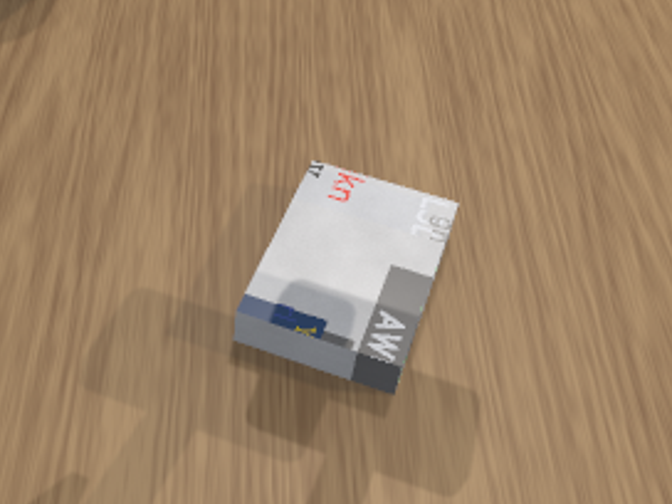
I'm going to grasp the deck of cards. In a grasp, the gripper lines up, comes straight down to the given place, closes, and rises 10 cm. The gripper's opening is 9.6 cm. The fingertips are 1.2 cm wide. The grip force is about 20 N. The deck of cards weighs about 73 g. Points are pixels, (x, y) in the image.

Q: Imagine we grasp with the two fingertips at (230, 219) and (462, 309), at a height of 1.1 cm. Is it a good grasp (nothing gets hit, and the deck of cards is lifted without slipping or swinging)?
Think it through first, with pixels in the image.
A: Way in: clear.
The fingers overlap it by 0.6 cm from their tips.
Width at the pads: 6.2 cm
Once gripped, the pads press on it about 5° from head-on.
Weight: about 73 g
Center of mass: (350, 269), 0.1 cm horizontally from the middle of where it's gripped
The pads can hold that.
Answer: Yes
